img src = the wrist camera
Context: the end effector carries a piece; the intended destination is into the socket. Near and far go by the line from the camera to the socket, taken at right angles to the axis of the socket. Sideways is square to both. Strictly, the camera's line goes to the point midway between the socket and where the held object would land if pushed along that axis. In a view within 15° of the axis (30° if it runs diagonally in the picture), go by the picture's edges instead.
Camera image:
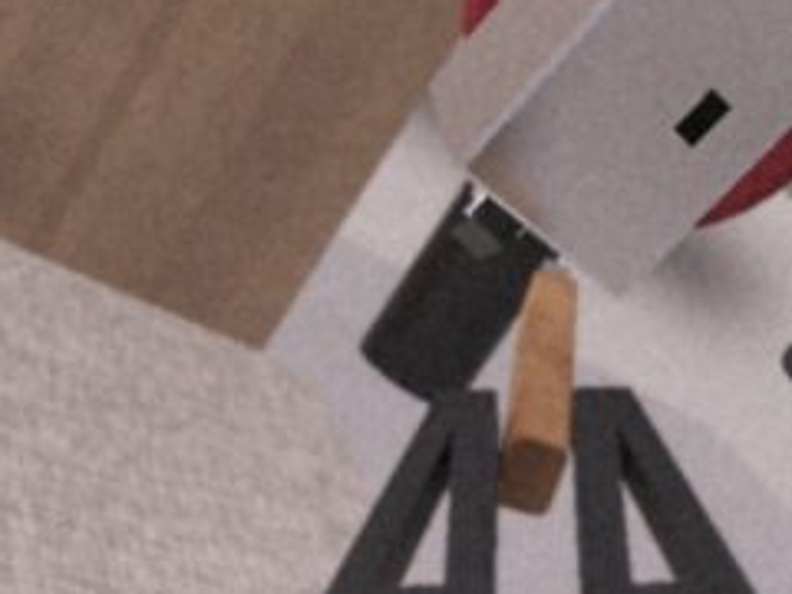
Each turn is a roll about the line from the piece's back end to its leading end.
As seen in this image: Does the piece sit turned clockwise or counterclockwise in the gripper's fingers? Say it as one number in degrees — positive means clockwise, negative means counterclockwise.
18
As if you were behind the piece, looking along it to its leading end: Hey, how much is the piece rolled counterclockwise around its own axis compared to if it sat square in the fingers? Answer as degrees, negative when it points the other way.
-18
